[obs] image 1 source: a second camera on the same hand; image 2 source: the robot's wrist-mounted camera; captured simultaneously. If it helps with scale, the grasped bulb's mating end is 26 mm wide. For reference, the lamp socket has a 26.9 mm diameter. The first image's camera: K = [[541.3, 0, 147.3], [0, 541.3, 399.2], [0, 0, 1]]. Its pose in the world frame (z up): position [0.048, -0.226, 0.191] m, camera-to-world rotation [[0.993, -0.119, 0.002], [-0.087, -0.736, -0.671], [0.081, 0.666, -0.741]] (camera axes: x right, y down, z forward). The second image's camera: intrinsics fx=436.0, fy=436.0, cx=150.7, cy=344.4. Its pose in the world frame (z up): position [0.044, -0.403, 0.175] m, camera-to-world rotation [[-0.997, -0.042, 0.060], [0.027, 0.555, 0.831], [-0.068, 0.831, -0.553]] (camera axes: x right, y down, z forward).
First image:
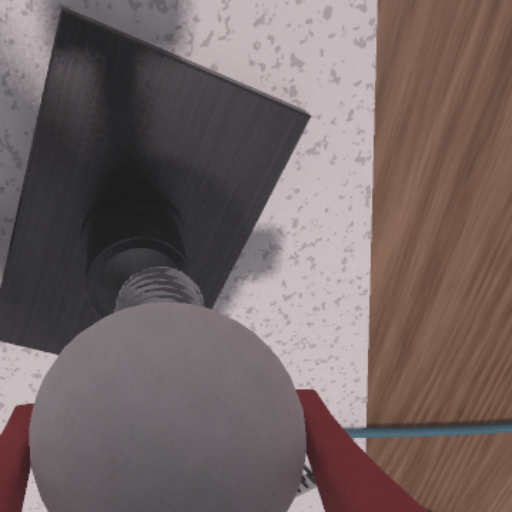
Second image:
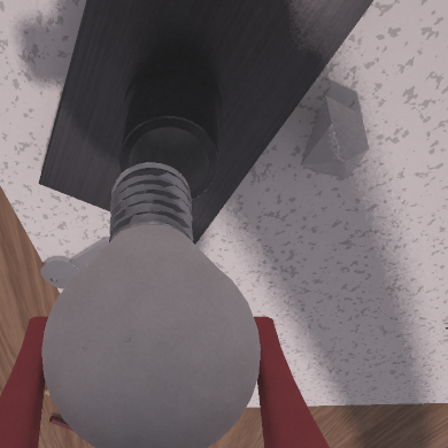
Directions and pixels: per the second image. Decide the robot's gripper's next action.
Swing the grasped bulb's tail end 4.2 degrees left and 4.8 degrees closer to the camera, pivoting on its leading end. Move the grasped bulb 0.5 cm right and 0.2 cm closer to the camera. Then slide it straight in.
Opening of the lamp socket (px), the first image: (139,288)
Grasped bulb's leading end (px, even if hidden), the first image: (159,305)
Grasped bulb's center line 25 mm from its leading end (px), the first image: (161,351)
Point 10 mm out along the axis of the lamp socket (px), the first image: (141,305)
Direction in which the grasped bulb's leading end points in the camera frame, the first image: [-0.01, -0.60, 0.80]
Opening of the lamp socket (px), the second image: (168,165)
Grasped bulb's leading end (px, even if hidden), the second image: (151,193)
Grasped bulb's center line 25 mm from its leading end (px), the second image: (151,253)
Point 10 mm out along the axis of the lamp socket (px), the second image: (167,183)
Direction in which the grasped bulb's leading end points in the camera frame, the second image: [0.00, -0.88, 0.48]
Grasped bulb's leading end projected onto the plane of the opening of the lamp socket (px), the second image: (153,168)
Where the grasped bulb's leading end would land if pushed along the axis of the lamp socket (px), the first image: (155,282)
